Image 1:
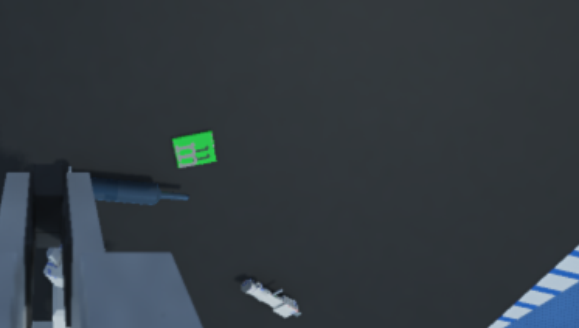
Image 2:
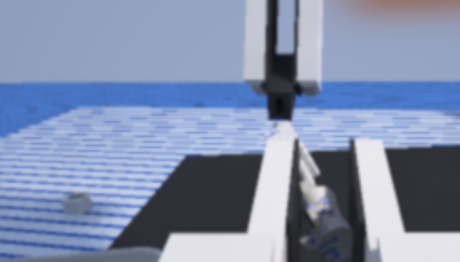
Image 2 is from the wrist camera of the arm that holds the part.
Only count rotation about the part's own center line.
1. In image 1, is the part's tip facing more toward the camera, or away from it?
Toward
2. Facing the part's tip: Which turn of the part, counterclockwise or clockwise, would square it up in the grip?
Counterclockwise
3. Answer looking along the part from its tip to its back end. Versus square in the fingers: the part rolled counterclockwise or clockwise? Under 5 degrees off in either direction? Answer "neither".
Clockwise
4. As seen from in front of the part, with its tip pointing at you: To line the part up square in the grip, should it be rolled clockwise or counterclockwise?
Counterclockwise
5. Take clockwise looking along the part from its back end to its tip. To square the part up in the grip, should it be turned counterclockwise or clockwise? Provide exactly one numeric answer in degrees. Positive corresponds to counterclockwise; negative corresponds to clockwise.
-25.4
